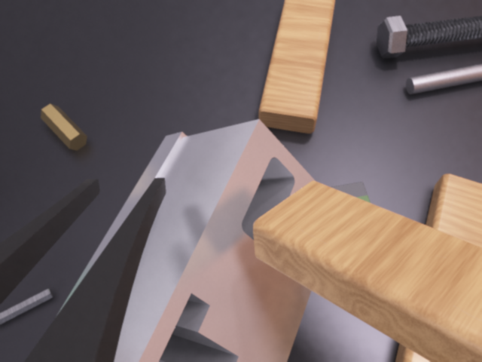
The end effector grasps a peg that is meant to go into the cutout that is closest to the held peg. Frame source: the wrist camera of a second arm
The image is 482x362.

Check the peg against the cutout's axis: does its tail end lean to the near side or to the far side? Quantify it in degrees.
Far side, 6°

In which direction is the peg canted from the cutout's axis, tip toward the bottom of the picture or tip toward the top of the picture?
Up

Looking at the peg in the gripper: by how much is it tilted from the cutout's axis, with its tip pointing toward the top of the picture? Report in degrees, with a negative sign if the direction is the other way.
23

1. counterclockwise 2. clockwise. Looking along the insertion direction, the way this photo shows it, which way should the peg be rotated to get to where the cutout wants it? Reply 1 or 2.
1

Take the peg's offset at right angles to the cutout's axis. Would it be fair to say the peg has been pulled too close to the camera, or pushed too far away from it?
pulled
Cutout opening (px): (270, 201)
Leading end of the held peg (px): (284, 217)
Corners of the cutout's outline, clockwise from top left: (273, 153), (296, 178), (266, 251), (239, 227)
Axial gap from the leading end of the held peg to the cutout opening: 14.9 mm
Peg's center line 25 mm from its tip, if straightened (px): (339, 216)
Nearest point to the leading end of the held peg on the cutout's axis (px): (297, 200)
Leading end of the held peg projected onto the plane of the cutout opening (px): (257, 217)
